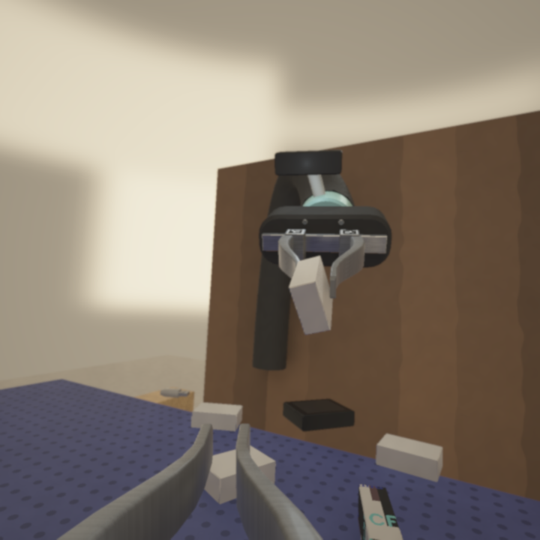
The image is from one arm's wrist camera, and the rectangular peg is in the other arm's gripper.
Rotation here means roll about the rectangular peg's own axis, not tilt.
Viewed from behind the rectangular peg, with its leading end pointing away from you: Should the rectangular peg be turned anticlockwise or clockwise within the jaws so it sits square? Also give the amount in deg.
16.9° anticlockwise
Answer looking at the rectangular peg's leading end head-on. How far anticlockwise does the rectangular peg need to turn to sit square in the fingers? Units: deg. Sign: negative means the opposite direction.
-16.9
